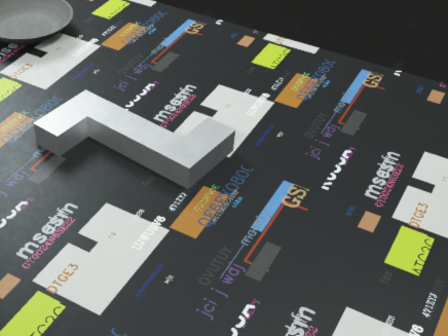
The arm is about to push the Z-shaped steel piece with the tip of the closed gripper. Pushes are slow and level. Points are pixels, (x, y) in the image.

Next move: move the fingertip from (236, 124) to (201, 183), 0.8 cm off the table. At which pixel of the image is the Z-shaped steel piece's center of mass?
(134, 136)

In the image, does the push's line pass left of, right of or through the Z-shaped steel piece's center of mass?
Right of it

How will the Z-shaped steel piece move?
It slides, and turns clockwise by about 30° (seen from above).
